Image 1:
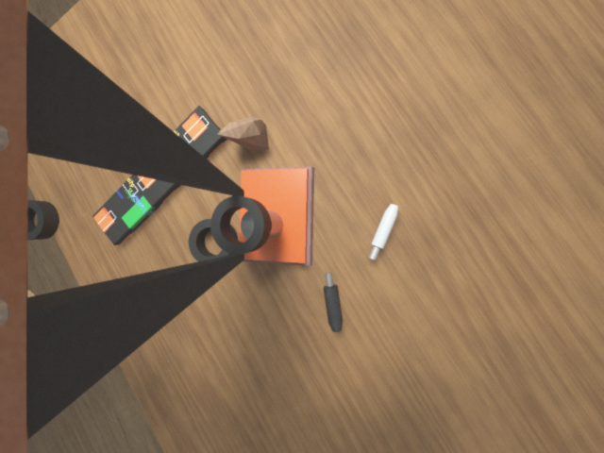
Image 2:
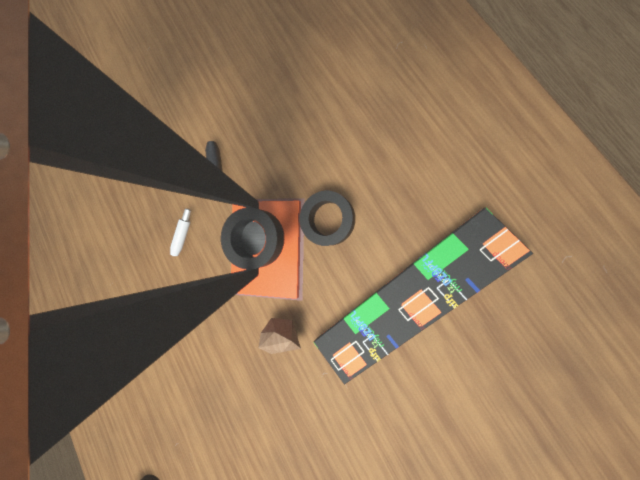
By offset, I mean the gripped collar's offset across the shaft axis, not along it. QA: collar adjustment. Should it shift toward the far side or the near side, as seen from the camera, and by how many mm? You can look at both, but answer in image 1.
Near side, 7 mm
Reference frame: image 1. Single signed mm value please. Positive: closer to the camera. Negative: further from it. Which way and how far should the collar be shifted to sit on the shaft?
7
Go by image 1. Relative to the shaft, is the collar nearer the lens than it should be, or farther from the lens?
Farther
